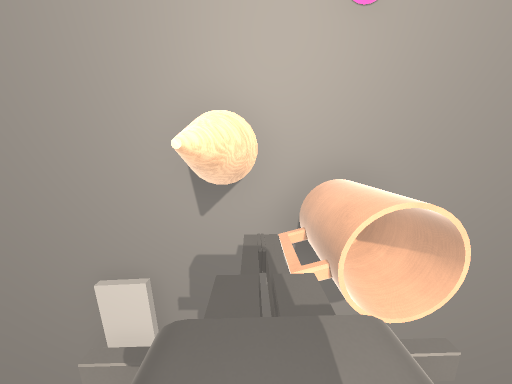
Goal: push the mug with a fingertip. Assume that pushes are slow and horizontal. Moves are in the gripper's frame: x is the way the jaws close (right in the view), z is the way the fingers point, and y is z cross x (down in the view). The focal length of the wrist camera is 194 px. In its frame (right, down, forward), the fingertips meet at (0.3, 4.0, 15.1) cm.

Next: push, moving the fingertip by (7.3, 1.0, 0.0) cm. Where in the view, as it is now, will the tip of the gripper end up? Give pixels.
(352, 253)

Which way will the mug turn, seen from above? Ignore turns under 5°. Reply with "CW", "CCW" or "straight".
CCW
